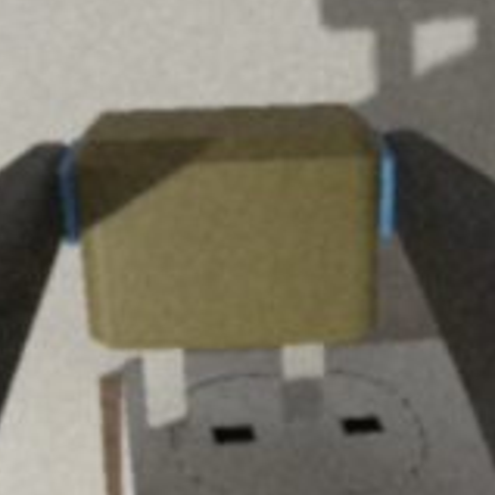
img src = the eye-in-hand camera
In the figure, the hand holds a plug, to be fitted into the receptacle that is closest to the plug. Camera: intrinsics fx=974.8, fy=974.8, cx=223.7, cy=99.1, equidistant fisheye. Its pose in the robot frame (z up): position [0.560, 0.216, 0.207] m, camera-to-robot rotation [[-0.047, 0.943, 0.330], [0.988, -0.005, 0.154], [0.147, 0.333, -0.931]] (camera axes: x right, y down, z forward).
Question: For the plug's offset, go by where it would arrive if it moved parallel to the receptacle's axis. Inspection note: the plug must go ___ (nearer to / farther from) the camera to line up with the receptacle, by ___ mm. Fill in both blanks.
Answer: Farther from, 2.1 mm

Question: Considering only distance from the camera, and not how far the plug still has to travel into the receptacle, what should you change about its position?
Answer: Move it farther from the camera
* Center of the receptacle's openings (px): (298, 430)
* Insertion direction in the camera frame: [-0.05, 0.94, 0.33]

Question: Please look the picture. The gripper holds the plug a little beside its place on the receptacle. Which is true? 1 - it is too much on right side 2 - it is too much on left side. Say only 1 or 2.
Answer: 2

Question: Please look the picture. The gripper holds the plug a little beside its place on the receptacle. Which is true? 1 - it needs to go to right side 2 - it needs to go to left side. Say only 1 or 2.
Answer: 1

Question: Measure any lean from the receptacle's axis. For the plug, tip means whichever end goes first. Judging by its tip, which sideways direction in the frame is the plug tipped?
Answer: Right

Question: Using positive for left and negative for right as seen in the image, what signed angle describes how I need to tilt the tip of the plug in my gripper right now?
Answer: 5°

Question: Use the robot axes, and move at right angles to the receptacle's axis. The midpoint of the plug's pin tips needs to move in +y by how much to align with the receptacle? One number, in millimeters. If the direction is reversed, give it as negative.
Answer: 10.8

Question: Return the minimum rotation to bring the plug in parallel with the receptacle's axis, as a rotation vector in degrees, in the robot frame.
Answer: [0, 5, -4]
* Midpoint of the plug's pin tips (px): (235, 419)
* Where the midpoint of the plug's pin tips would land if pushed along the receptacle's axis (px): (234, 432)

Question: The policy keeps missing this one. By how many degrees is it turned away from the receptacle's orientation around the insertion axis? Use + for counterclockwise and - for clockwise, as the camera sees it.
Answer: -8°

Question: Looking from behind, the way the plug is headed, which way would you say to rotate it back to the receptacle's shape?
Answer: Counterclockwise.

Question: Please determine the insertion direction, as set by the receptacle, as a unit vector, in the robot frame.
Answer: [1.00, 0.00, 0.00]
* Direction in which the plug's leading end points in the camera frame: [0.03, 0.96, 0.26]

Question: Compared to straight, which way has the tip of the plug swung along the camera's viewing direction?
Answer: Toward the camera

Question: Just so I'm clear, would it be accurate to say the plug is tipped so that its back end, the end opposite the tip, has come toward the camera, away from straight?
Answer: No
